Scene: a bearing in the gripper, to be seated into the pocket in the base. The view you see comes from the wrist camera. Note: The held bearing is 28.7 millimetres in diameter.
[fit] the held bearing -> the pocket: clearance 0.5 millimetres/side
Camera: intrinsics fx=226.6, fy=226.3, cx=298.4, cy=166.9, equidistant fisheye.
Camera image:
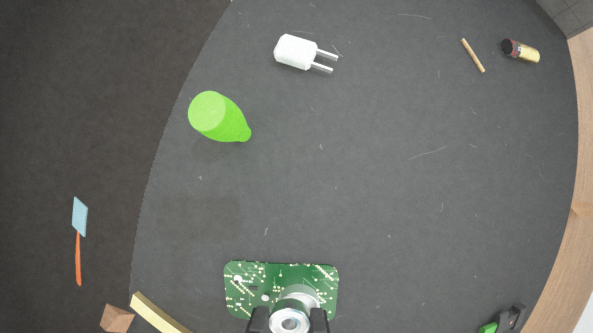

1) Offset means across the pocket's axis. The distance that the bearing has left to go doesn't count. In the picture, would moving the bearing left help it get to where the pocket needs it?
No

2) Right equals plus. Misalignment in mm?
-5.9 mm

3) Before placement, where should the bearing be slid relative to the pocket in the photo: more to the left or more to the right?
It should be slid more to the right.

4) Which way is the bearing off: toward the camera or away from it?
Toward the camera, 2.3 mm.

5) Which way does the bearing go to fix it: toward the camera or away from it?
Away from the camera, 2.3 mm.

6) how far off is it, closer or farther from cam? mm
closer, 2.3 mm
